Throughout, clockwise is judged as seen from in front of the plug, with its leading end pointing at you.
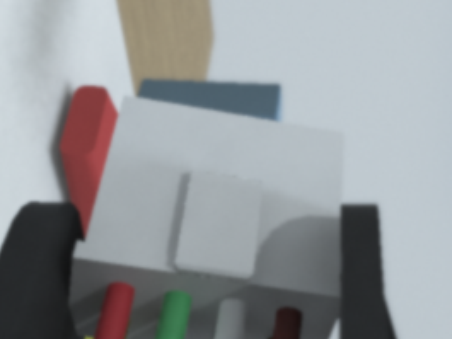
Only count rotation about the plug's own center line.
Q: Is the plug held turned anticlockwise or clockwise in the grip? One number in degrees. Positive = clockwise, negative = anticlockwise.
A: -11.9
